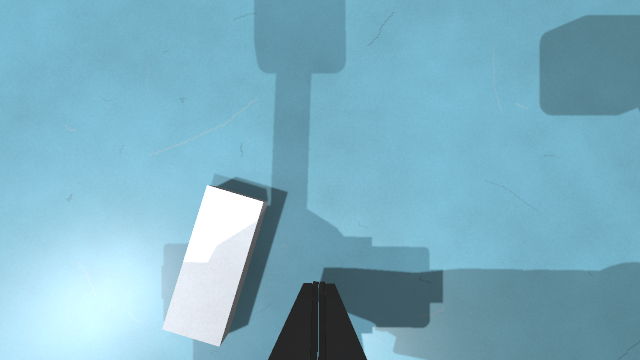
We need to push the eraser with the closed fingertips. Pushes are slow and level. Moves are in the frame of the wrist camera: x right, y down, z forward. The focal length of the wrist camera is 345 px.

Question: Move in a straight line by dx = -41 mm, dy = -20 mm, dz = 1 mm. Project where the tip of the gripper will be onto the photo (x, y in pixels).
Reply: (219, 245)

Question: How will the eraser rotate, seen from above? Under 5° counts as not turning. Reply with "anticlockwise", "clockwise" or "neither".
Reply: anticlockwise
